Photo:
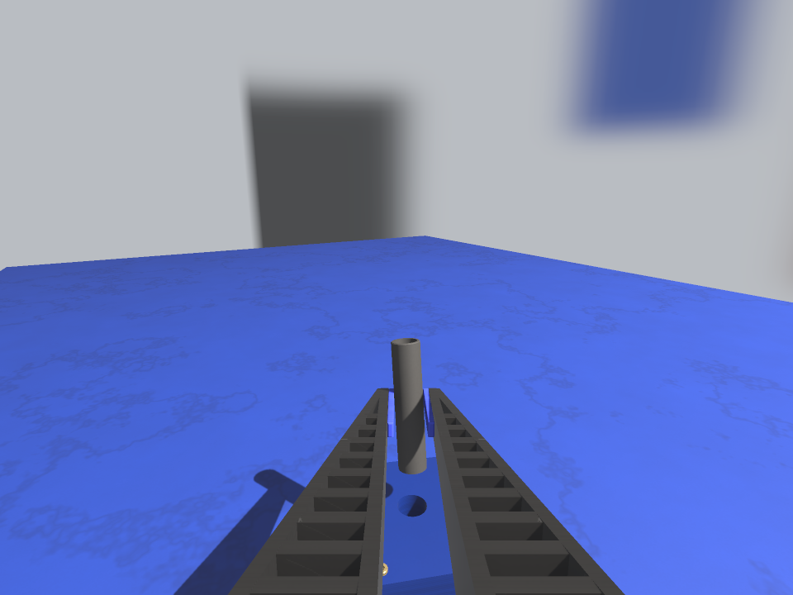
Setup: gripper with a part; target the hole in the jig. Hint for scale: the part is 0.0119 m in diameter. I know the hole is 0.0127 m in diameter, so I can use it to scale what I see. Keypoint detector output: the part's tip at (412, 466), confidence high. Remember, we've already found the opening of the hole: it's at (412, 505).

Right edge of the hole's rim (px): (426, 505)
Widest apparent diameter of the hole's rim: 30 px
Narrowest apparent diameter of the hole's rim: 22 px
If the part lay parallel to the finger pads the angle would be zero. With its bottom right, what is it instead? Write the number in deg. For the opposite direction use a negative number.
+3
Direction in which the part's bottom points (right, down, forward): [0.06, 0.99, 0.11]
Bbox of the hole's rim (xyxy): [397, 494, 426, 516]
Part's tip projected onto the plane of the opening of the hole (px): (412, 503)
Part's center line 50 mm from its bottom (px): (405, 350)
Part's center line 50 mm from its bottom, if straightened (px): (413, 356)
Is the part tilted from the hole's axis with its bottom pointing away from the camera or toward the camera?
Toward
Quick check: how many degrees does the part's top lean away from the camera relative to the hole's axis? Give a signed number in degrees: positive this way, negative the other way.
+9
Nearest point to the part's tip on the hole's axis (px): (412, 469)
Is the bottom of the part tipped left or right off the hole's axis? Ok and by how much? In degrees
Right, 4°
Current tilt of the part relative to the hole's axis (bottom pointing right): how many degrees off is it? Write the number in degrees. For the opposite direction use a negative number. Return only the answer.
+4
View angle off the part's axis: 62°
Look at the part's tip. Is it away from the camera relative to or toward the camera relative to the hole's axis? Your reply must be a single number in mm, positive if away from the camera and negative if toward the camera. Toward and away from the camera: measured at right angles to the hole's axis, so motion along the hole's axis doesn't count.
+1.3
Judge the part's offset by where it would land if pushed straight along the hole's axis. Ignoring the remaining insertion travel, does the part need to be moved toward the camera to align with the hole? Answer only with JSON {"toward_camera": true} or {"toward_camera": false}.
{"toward_camera": true}
